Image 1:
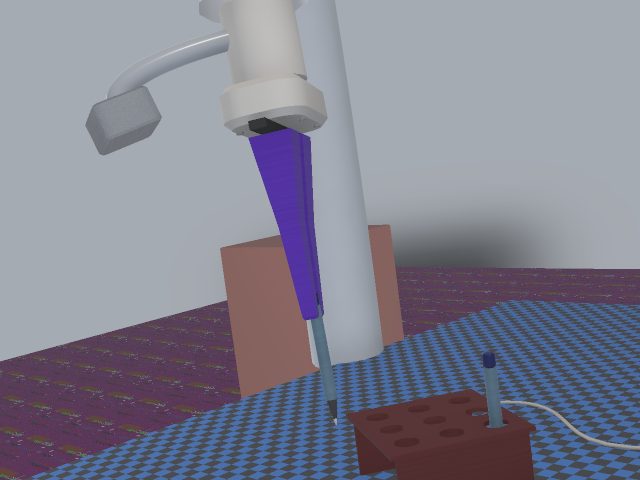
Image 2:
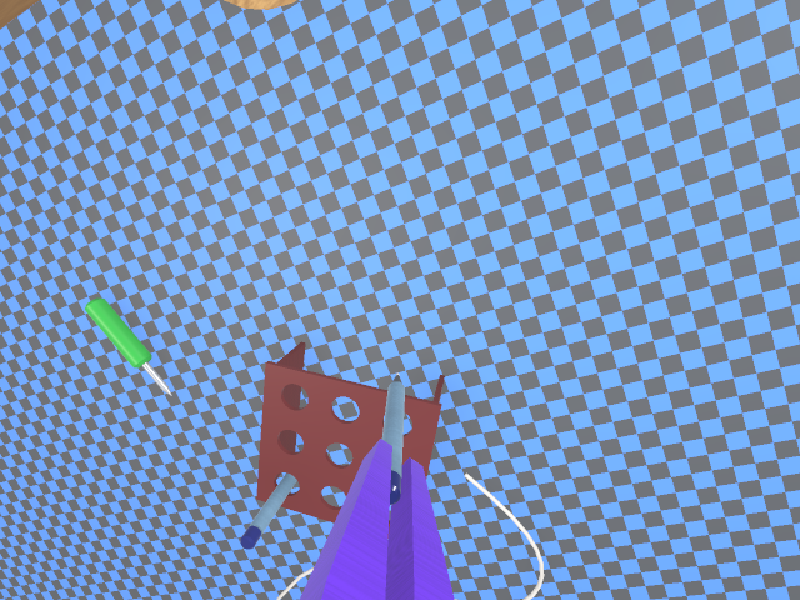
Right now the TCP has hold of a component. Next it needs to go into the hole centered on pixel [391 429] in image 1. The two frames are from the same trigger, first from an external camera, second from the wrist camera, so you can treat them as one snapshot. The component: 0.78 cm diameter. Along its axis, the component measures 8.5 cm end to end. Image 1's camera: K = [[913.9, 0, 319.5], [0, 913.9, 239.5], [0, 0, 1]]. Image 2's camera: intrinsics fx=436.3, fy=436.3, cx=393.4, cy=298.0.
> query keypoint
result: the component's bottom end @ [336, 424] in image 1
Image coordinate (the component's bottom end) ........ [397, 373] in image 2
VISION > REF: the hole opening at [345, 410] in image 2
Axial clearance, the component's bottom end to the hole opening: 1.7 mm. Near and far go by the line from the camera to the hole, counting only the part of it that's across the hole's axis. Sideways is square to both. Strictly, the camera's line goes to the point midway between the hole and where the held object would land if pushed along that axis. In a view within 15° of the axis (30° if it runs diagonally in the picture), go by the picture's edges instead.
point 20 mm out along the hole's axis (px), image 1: [387, 397]
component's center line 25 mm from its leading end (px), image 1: [329, 385]
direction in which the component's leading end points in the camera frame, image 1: [0.18, 0.98, -0.06]
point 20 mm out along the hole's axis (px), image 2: [331, 431]
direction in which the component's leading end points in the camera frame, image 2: [0.04, -0.28, 0.96]
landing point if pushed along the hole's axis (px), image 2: [398, 372]
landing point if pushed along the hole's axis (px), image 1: [336, 427]
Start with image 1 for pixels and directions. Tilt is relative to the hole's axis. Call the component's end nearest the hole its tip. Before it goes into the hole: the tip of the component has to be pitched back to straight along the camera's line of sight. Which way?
Away from the lens
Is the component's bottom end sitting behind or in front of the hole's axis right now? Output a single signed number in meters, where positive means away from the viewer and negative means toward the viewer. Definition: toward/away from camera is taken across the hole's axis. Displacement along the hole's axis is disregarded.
0.0168
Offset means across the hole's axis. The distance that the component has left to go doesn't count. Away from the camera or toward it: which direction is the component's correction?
Toward the camera.
